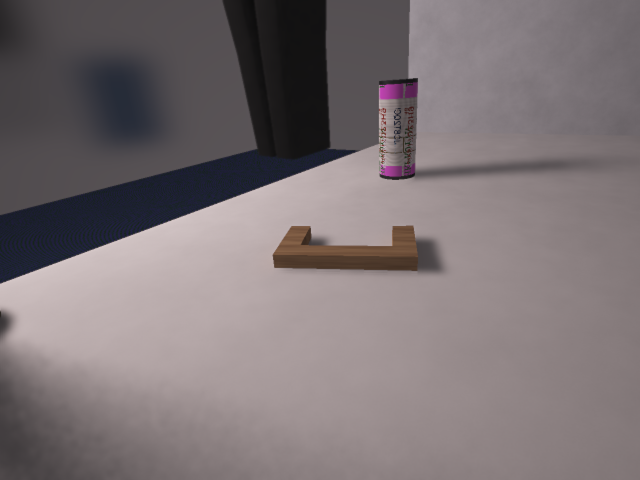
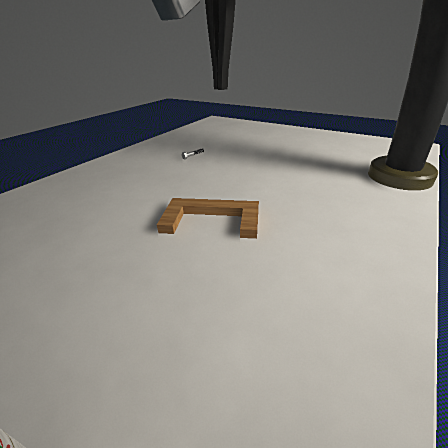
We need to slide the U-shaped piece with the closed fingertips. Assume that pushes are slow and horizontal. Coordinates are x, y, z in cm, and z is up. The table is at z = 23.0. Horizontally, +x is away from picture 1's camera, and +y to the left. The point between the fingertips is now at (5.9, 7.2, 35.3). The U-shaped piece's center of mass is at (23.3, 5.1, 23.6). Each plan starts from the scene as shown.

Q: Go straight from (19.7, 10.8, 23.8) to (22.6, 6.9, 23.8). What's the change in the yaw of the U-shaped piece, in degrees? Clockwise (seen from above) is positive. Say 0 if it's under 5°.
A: 16

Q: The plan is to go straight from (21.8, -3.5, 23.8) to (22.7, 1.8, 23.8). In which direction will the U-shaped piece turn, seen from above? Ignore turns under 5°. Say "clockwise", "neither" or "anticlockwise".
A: neither

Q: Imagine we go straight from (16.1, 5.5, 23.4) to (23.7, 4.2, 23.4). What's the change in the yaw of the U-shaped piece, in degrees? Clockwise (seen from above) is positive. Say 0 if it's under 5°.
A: -17
